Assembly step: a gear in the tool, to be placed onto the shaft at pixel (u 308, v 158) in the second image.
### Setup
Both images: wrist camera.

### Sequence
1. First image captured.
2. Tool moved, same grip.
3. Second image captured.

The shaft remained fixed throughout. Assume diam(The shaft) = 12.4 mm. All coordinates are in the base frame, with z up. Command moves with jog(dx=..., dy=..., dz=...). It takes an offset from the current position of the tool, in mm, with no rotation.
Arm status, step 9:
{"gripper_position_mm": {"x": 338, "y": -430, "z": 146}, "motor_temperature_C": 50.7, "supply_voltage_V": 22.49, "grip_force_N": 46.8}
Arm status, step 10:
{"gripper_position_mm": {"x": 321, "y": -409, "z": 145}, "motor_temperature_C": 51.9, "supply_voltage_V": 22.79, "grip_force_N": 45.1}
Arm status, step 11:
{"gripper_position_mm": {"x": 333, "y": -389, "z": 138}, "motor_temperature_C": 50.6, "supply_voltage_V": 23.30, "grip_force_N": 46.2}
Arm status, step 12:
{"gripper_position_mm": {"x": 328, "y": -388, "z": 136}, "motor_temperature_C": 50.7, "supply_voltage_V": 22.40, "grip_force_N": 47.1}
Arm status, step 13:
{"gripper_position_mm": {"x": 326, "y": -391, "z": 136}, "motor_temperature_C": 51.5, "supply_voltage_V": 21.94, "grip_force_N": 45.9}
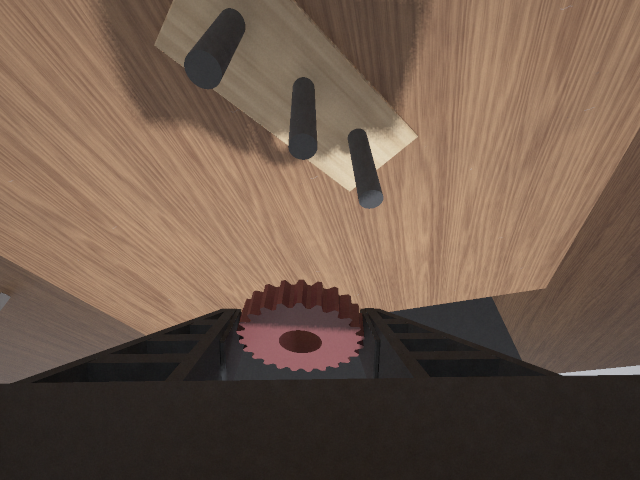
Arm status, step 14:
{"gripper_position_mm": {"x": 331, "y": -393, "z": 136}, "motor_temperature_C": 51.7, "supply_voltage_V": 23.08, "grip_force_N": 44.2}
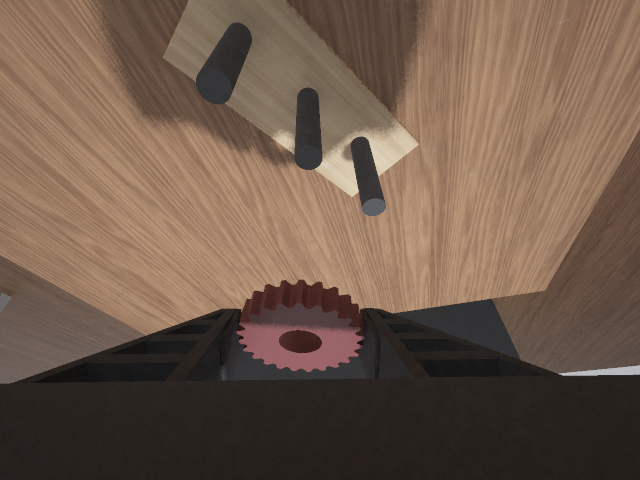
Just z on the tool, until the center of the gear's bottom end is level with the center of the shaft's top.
jog(dx=0, dy=0, dz=-67)

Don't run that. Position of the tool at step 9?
{"x": 338, "y": -430, "z": 146}

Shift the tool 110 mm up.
jog(dx=0, dy=0, dz=110)
